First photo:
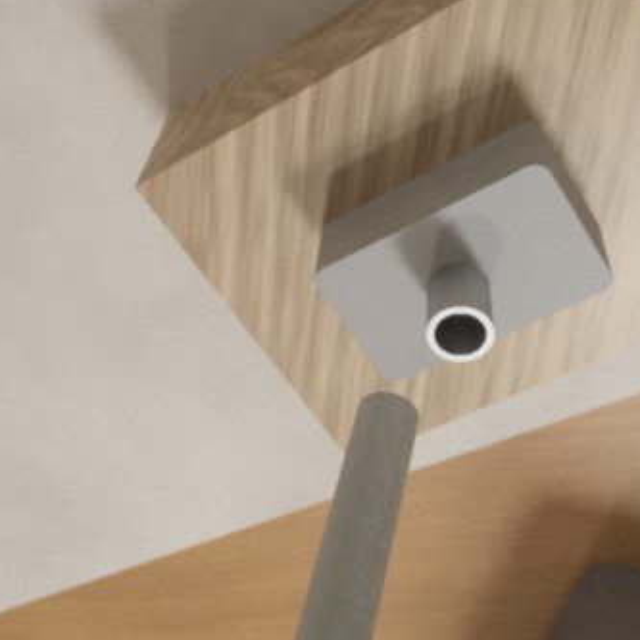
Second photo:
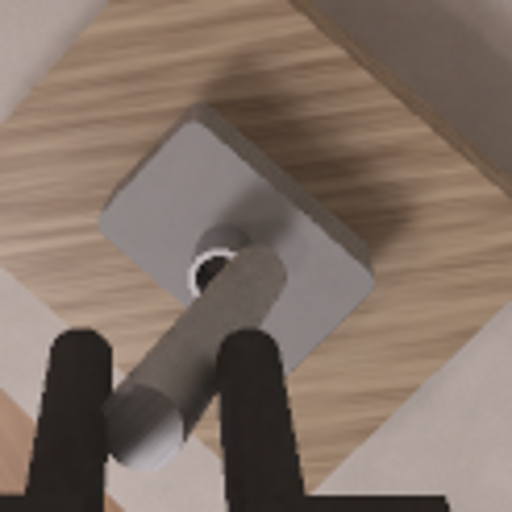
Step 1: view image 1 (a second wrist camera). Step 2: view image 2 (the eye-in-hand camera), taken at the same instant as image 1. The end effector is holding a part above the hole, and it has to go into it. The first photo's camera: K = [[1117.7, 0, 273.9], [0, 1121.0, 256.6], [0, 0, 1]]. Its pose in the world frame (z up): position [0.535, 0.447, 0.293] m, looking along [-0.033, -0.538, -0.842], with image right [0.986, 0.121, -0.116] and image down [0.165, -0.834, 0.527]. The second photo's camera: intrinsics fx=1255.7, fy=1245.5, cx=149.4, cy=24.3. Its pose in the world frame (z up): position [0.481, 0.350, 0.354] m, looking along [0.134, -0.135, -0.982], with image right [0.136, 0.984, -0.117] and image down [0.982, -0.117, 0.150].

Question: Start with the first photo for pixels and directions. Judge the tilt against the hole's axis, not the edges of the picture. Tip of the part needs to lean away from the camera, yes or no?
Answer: Yes
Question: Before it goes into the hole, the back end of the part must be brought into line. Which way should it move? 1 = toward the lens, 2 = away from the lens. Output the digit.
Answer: 1
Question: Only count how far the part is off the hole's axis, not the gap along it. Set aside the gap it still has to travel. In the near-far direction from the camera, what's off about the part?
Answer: It's too near the camera.
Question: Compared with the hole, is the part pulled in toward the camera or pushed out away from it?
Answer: Pulled in
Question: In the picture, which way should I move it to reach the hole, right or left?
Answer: right
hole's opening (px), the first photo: (460, 334)
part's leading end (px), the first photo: (388, 414)
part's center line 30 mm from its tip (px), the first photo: (349, 573)
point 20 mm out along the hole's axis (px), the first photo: (463, 402)
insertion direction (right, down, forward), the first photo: [0.12, -0.53, 0.84]
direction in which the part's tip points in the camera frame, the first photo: [0.25, -0.61, 0.75]
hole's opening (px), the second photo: (220, 280)
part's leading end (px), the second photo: (257, 274)
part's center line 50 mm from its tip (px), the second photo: (185, 368)
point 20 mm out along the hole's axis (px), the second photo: (213, 318)
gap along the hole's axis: 39.2 mm
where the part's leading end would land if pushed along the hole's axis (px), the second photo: (264, 204)
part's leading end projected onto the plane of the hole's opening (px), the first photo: (394, 276)
